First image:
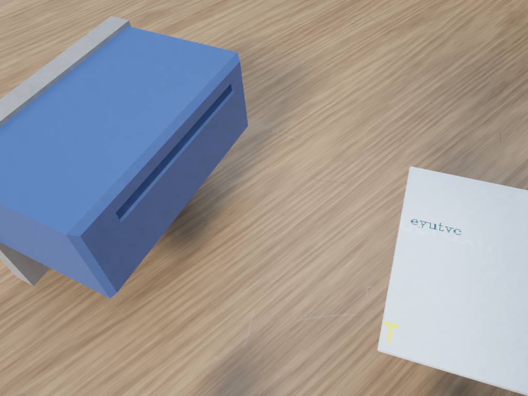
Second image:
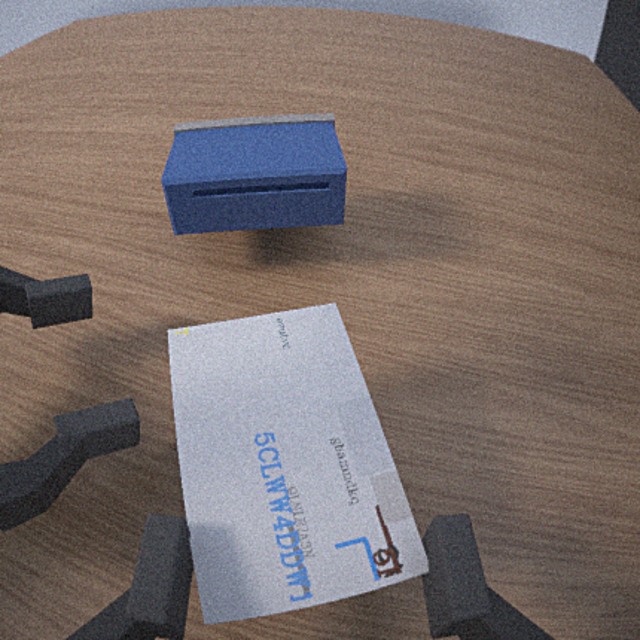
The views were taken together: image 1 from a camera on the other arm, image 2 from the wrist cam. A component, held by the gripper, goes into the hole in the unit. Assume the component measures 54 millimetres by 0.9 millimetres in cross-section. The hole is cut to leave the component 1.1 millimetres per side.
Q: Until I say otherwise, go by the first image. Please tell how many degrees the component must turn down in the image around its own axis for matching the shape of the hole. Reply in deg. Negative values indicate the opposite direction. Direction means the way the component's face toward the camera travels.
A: 2
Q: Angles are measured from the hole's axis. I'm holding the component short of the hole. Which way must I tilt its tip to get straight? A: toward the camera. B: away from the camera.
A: B
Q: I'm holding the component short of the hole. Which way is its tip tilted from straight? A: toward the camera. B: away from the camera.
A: A
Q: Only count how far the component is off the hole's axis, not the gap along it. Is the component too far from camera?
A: Yes
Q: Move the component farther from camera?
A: No
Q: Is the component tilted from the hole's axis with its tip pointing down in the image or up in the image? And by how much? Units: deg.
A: Down, 6°
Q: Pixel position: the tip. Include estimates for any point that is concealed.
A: (395, 244)
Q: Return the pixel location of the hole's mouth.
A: (183, 144)
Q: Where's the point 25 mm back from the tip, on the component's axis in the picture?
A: (508, 272)
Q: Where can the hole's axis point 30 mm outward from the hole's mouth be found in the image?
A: (278, 176)
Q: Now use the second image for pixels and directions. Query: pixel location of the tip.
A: (252, 317)
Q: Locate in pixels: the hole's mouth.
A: (261, 189)
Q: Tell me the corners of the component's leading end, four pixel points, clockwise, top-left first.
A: (171, 329), (331, 303), (330, 305), (172, 330)
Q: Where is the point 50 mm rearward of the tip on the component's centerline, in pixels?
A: (287, 467)
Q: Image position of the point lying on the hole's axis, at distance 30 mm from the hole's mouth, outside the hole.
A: (262, 236)
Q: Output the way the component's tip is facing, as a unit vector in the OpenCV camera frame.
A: [-0.22, -0.72, 0.66]
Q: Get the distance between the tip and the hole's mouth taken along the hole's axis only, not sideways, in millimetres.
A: 62.7 mm
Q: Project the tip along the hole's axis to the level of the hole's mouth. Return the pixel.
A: (252, 201)
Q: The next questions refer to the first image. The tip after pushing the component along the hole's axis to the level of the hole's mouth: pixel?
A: (179, 167)
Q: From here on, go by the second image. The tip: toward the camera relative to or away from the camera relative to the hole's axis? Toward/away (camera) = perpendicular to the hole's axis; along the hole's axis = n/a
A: Away
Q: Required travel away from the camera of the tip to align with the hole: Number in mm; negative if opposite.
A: -5.7
